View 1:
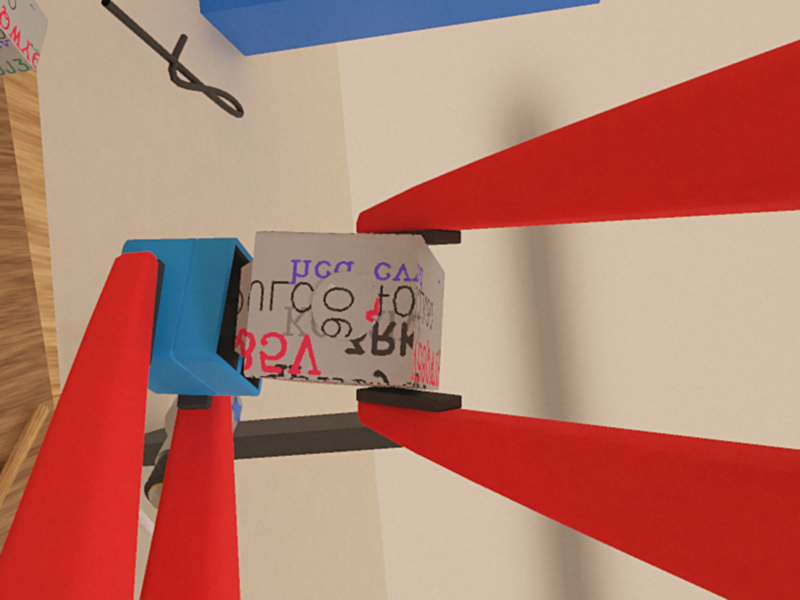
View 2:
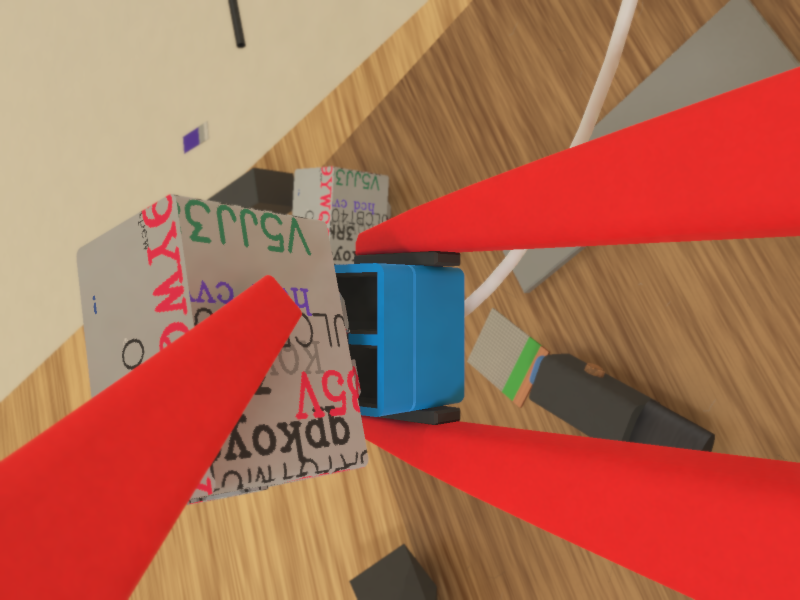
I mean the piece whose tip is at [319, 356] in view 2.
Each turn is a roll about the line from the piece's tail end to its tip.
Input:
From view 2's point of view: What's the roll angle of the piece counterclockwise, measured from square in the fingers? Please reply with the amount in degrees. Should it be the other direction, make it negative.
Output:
-9
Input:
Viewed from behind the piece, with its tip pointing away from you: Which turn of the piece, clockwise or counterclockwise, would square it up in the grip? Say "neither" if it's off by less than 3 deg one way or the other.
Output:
Counterclockwise
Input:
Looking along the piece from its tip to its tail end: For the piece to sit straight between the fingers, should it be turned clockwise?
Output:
Yes
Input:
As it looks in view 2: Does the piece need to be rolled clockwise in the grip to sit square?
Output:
No
